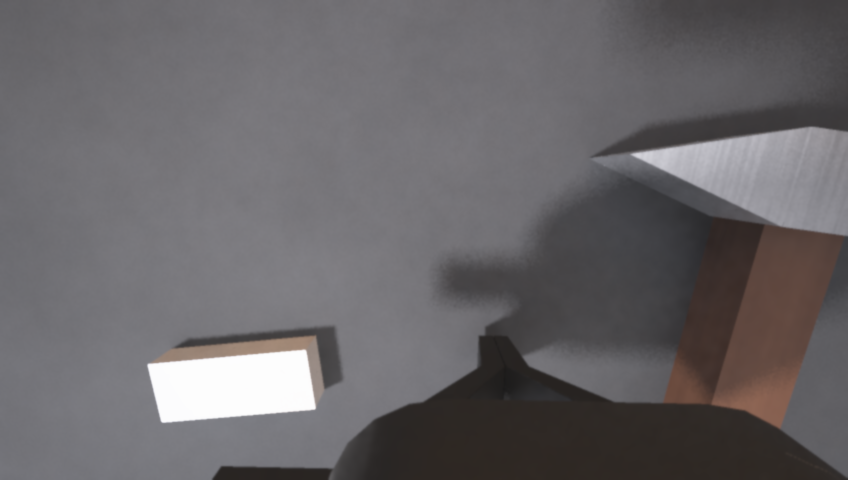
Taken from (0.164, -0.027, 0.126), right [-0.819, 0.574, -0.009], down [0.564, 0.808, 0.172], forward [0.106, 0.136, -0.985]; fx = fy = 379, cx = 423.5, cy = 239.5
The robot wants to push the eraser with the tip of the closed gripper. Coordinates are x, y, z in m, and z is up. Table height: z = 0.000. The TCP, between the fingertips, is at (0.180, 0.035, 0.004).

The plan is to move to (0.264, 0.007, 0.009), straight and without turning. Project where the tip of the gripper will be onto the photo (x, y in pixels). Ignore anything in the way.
(244, 425)

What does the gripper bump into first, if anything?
The eraser

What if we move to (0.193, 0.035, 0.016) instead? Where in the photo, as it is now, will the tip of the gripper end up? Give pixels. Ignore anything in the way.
(464, 391)
